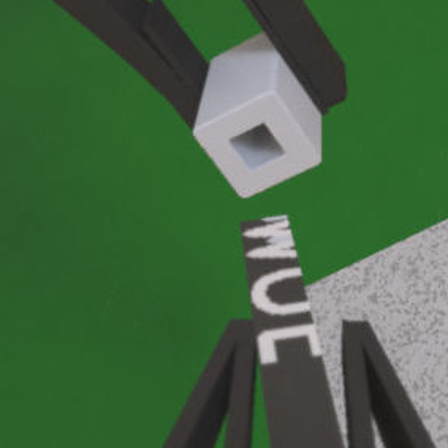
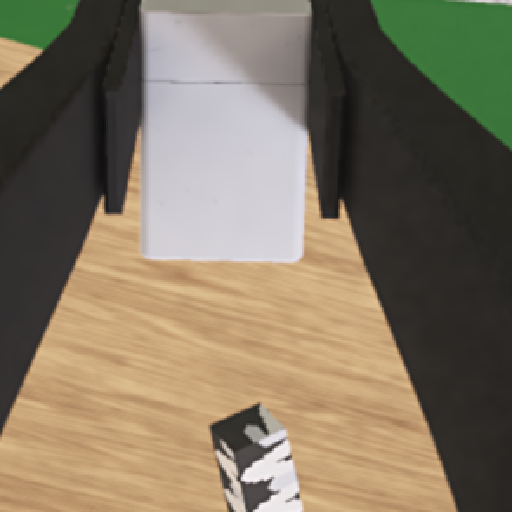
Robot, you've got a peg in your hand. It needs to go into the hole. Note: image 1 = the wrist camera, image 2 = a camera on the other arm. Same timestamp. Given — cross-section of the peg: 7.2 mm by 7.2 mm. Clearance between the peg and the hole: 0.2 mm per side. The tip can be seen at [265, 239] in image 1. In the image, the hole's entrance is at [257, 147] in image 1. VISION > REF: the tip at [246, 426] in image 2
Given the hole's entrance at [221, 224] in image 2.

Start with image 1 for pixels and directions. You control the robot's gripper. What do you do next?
Tilt the peg's tail end 8° left and 10° away from the camera, pivoting on its tip. Turn it 25° counterclockwise, as seen from its tail end. Shift the peg 3 mm left and 2 mm away from the camera. Then push it straight in.
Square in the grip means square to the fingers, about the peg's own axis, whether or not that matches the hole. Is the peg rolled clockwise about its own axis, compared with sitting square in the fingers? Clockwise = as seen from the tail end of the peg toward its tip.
No
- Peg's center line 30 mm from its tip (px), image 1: [291, 374]
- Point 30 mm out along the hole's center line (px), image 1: [243, 259]
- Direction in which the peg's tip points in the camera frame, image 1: [-0.08, -0.30, 0.95]
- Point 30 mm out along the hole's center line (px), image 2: [217, 447]
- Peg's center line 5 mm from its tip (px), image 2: [254, 462]
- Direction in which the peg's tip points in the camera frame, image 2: [-0.20, -0.96, -0.21]
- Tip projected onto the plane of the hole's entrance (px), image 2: [252, 223]
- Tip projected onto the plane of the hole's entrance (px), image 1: [274, 140]
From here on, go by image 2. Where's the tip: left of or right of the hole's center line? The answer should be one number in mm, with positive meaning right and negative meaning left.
4
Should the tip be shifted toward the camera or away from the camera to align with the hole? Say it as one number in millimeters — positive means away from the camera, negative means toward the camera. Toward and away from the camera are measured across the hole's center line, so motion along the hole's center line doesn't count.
0
